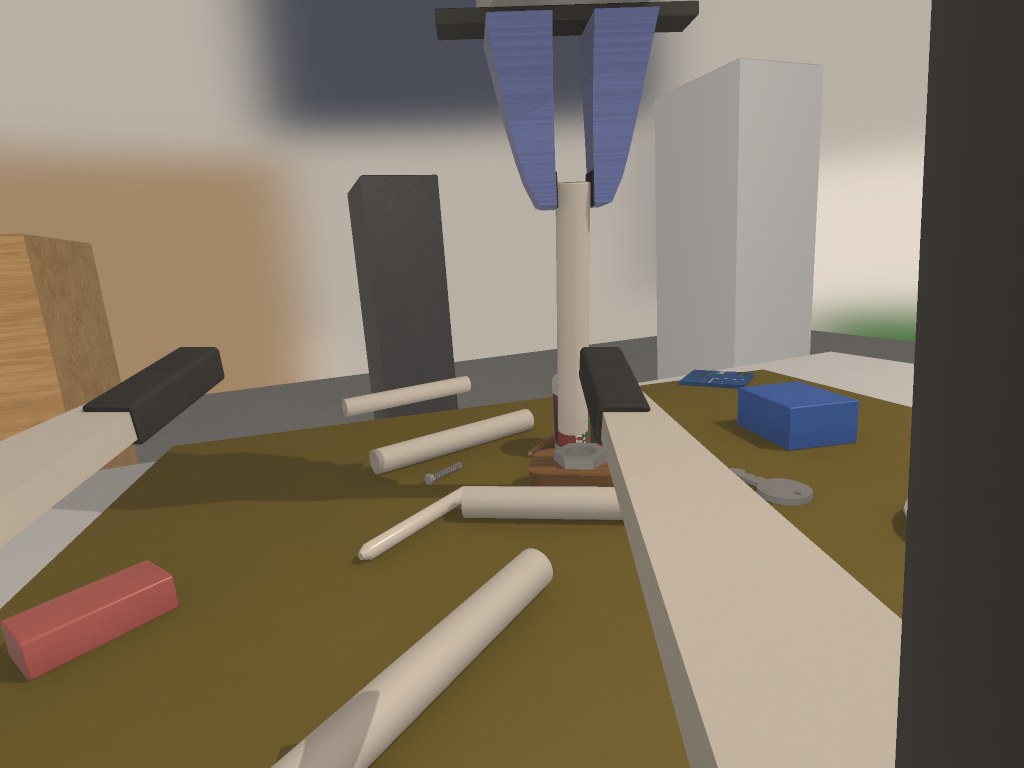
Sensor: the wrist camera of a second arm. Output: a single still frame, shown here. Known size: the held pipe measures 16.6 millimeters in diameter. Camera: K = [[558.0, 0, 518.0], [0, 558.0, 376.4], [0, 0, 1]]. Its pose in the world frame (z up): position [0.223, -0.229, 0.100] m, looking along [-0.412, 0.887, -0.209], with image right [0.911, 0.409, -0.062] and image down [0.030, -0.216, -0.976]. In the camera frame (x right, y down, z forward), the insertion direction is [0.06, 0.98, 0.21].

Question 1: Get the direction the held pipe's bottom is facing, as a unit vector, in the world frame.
[-0.09, 0.13, -0.99]
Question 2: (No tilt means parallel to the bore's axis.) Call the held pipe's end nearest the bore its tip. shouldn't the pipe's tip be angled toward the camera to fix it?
yes
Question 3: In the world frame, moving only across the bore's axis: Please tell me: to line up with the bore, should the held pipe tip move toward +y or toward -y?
+y
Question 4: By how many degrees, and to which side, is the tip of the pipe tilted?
2° to the left
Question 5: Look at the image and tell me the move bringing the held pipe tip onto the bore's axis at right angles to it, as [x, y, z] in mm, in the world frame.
[2.3, 4.8, 0.0]
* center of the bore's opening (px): (580, 450)
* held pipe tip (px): (573, 428)
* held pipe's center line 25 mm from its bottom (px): (573, 387)
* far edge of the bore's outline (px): (580, 445)
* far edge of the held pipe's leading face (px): (572, 422)
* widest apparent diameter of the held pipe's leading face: 30 px
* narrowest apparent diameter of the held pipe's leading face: 13 px
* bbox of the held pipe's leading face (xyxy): [558, 422, 588, 435]
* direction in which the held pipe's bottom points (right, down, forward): [0.04, 0.93, 0.36]
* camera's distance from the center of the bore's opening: 32.2 cm
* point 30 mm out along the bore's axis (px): (578, 399)
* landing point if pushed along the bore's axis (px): (574, 453)
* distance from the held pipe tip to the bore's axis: 0.53 cm
